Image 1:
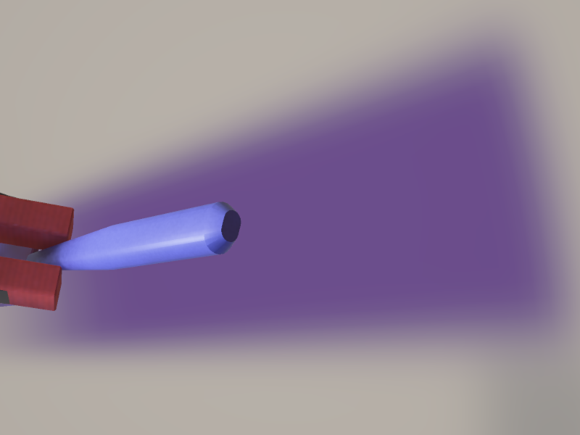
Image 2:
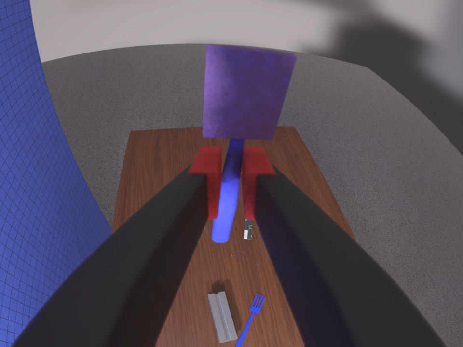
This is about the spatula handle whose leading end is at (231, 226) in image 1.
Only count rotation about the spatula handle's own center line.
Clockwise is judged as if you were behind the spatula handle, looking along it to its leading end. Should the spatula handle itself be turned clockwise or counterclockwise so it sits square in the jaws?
Clockwise
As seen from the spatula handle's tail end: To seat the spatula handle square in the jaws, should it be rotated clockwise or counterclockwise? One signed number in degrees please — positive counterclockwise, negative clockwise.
-4
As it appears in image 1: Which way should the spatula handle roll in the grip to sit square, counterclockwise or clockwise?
Counterclockwise
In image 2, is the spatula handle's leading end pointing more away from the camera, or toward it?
Away
